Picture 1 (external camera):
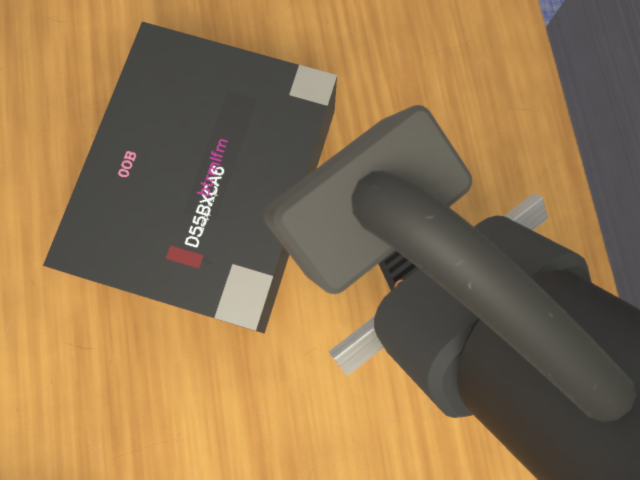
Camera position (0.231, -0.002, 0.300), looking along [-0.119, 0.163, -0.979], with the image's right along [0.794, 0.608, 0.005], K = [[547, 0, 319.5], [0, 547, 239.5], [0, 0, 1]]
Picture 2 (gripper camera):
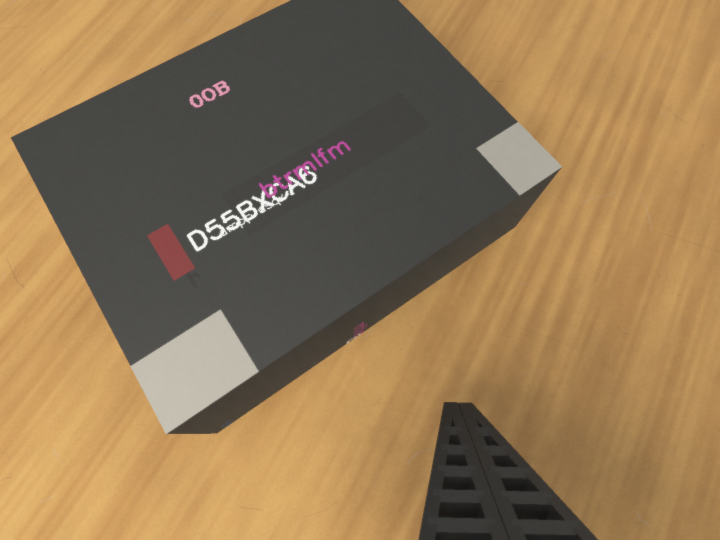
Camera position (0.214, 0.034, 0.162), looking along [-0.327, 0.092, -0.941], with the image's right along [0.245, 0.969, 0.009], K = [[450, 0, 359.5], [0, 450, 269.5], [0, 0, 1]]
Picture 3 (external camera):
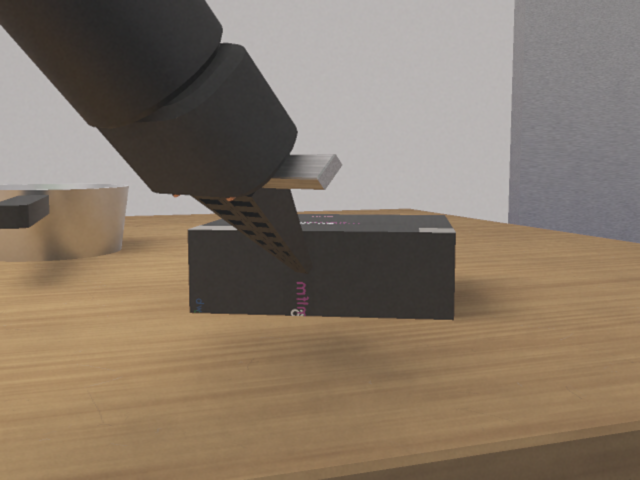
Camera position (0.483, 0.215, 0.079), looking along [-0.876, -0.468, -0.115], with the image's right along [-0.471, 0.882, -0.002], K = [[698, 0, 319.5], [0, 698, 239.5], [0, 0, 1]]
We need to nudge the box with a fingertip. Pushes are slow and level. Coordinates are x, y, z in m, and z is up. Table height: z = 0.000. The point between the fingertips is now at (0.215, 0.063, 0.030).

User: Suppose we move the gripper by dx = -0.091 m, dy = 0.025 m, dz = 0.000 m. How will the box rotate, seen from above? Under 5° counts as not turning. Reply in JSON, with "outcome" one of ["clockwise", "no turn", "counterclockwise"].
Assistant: {"outcome": "counterclockwise"}

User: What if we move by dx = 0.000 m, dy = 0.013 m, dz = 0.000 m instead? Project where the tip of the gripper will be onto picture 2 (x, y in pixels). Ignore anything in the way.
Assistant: (499, 396)

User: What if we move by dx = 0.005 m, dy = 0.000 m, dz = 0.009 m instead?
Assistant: (470, 425)

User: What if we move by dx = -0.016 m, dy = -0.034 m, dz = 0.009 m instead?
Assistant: (325, 377)
